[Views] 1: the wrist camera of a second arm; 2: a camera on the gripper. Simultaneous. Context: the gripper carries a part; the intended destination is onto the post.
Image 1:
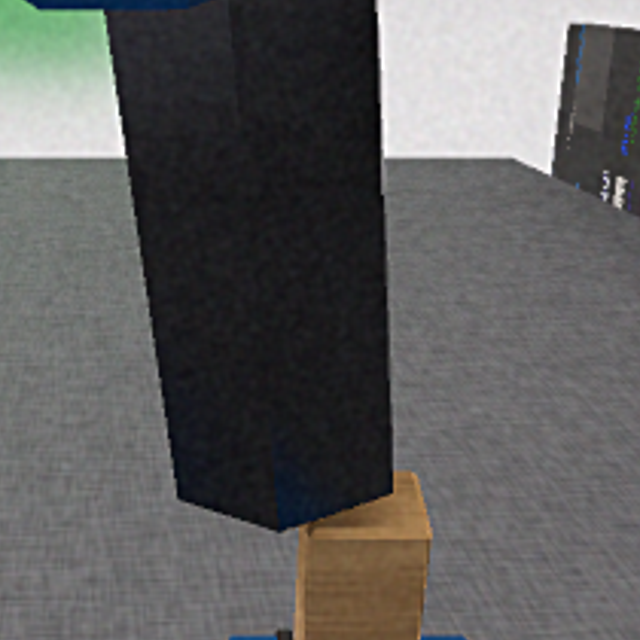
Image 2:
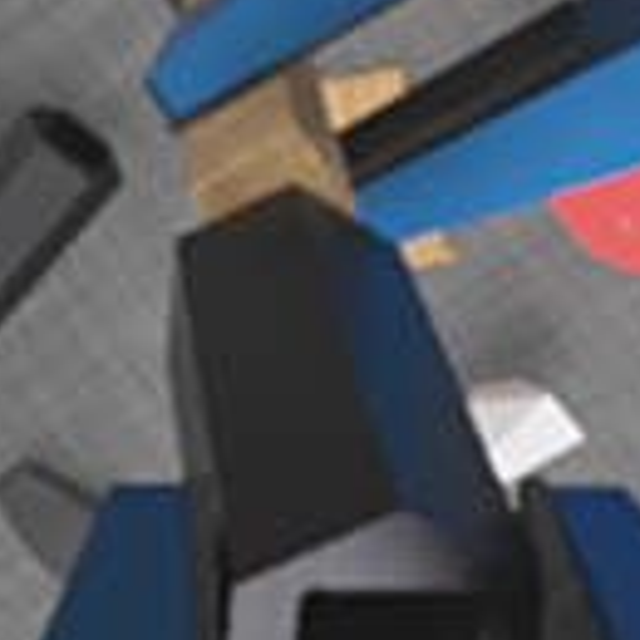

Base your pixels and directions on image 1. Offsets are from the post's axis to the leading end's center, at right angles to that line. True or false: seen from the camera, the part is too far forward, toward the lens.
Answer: False
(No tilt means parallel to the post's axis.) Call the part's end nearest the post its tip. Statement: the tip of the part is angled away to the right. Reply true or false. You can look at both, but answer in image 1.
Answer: true
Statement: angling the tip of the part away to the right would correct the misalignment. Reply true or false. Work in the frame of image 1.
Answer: false
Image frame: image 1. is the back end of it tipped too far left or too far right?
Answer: left
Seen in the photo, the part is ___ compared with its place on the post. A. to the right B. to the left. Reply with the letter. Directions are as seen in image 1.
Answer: B
